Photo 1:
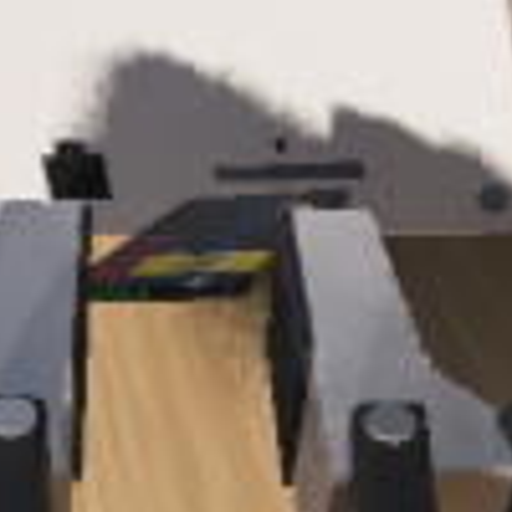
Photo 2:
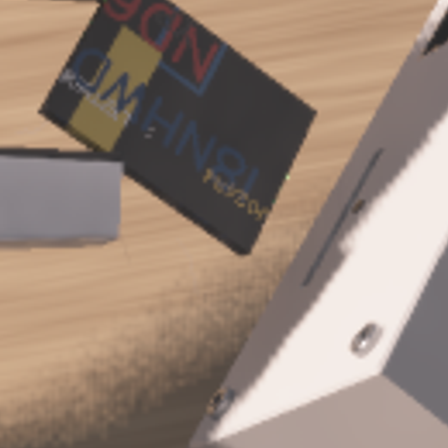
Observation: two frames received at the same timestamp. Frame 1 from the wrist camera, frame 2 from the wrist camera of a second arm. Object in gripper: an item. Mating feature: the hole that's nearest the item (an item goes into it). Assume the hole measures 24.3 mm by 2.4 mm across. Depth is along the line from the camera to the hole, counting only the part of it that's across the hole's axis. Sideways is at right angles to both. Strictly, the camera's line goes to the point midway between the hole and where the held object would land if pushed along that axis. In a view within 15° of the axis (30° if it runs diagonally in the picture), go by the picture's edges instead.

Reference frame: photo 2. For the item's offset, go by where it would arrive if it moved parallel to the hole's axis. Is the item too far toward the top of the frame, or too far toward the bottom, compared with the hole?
Too far toward the bottom
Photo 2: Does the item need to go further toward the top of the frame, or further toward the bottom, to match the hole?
Further toward the top
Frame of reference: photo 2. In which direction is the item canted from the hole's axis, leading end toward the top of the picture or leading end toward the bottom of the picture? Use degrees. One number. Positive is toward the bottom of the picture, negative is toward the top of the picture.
-3
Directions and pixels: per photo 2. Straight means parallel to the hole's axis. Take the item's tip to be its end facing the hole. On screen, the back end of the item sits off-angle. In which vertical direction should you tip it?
Up
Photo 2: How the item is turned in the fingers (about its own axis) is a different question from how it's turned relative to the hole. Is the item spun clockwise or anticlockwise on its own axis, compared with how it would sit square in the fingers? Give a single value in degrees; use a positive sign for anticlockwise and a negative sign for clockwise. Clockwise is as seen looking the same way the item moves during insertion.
17
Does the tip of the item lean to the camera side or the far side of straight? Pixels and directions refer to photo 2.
It leans to the far side, by 3°.
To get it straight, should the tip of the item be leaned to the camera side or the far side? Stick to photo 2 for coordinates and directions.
Lean it 3° to the camera side.
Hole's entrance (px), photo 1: (286, 172)
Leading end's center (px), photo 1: (266, 200)
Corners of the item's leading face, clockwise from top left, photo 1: (187, 198), (346, 187), (349, 202), (191, 212)
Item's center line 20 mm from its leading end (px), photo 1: (195, 255)
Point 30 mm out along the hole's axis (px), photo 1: (171, 252)
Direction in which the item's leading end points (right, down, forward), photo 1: [0.49, -0.18, 0.85]
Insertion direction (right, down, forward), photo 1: [0.55, -0.20, 0.81]
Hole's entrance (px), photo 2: (343, 216)
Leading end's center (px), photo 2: (281, 183)
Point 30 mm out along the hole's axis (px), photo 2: (166, 71)
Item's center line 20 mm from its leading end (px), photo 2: (158, 93)
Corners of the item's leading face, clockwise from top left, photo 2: (309, 117), (318, 112), (251, 253), (242, 258)
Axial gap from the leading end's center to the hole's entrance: 9.3 mm
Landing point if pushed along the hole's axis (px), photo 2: (334, 227)
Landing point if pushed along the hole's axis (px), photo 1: (298, 177)
